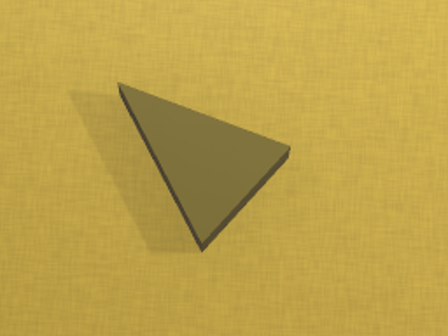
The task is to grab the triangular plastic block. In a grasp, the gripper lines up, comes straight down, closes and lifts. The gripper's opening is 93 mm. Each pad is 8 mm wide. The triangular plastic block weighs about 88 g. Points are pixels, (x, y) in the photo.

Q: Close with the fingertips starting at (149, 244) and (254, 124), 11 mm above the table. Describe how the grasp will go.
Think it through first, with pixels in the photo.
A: Way in: clear.
The fingers overlap it by 15 mm from their tips.
Width at the pads: 59 mm
Once gripped, the pads press on it about 20° from head-on.
Weight: about 88 g
Center of mass: (203, 162), 8 mm horizontally from the middle of where it's gripped
The pads can hold that.
Answer: It's held firmly, and lifts cleanly.
